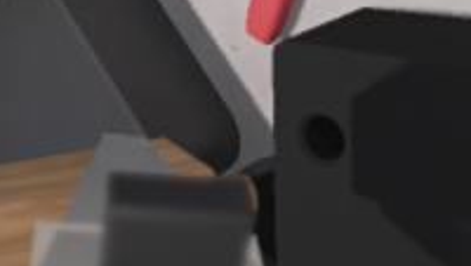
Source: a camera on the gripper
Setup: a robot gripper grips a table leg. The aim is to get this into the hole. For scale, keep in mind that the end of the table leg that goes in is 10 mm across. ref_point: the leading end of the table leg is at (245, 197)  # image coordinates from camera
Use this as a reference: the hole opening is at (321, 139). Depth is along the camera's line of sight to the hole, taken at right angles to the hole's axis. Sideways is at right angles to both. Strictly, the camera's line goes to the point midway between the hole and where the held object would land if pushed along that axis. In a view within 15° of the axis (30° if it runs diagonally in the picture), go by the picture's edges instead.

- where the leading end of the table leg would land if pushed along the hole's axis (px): (334, 146)

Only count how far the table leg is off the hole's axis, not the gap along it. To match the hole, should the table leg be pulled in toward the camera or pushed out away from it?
Pushed out

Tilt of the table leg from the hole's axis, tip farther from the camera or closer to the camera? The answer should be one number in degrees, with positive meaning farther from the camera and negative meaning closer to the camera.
-13
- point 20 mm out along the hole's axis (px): (265, 170)
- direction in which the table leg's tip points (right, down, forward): [0.93, -0.14, 0.35]
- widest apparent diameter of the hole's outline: 48 px
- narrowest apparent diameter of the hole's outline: 37 px
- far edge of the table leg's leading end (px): (234, 204)
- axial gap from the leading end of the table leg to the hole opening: 31 mm
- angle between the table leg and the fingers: 69 degrees

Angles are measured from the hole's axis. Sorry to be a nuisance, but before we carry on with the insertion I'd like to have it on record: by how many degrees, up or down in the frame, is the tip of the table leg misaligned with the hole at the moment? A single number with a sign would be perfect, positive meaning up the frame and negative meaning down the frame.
-17°
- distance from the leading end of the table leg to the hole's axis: 3 mm
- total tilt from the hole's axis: 22 degrees
